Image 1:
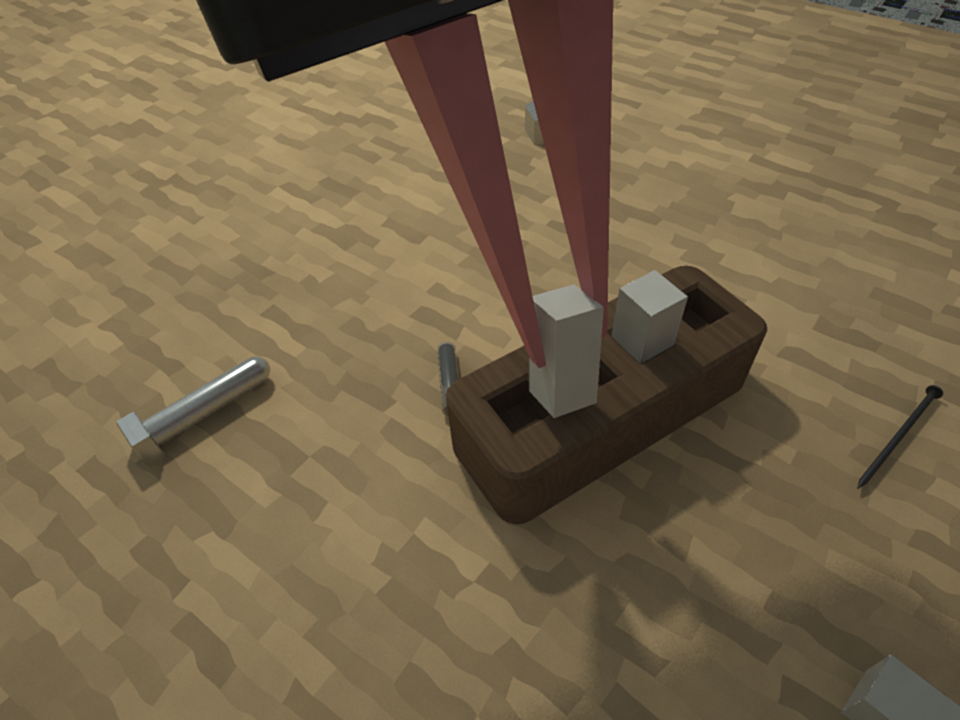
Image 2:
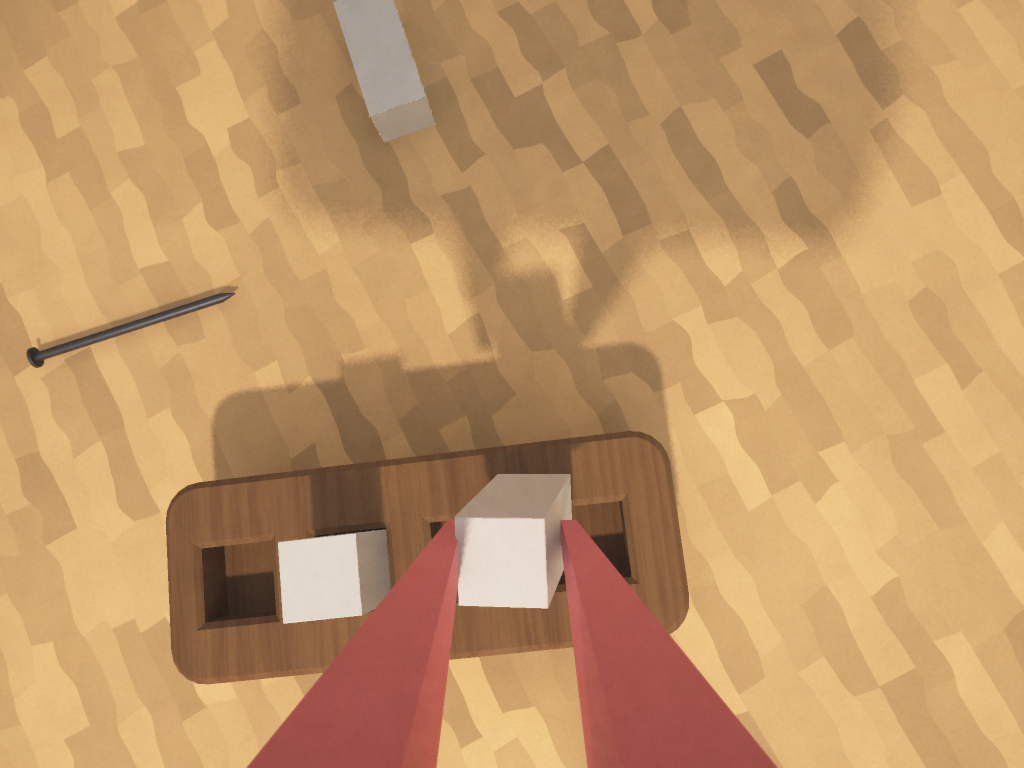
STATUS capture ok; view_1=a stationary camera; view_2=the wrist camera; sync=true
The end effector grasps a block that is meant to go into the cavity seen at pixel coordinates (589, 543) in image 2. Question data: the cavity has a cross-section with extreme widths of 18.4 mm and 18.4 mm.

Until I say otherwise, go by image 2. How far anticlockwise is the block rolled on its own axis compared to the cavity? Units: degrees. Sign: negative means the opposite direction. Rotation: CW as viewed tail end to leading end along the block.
-6.0
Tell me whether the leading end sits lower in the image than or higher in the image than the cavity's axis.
higher
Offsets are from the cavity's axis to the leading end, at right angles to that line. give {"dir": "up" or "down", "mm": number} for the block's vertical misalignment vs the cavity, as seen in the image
{"dir": "up", "mm": 8}
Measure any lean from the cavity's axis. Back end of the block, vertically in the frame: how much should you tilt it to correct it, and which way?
14.2°, up
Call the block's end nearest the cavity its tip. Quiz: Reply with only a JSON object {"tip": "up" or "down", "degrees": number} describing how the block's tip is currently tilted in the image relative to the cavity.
{"tip": "up", "degrees": 14.2}
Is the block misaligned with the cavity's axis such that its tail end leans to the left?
yes
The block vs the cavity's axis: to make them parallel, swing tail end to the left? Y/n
no
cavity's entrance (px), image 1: (520, 404)
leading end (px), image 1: (562, 397)
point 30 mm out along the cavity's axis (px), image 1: (521, 351)
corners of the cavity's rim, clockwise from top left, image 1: (486, 398), (526, 376), (555, 409), (513, 433)
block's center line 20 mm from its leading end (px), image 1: (564, 351)
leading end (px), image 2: (535, 510)
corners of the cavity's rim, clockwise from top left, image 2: (547, 509), (621, 500), (632, 577), (556, 585)
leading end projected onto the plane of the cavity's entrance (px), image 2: (536, 509)
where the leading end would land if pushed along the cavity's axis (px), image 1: (561, 406)
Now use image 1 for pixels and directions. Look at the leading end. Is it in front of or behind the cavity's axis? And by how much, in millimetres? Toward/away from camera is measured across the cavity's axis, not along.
0 mm
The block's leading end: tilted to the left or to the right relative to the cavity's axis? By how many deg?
right, 1.9 deg
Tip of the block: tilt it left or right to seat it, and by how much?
Left by 1.9°
